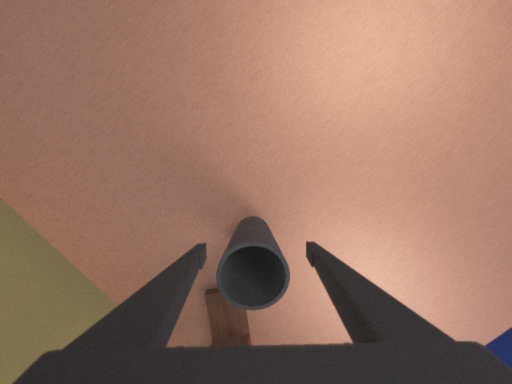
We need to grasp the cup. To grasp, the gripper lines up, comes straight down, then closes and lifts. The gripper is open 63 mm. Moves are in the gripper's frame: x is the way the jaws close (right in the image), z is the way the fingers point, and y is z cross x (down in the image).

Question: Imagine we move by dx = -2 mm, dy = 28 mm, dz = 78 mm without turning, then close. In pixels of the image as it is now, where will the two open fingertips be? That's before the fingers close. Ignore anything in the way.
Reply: (220, 244) and (285, 243)

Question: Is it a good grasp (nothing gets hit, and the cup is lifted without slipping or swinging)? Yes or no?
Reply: Yes

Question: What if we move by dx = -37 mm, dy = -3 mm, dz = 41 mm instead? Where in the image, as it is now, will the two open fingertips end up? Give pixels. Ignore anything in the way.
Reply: (169, 226) and (249, 225)
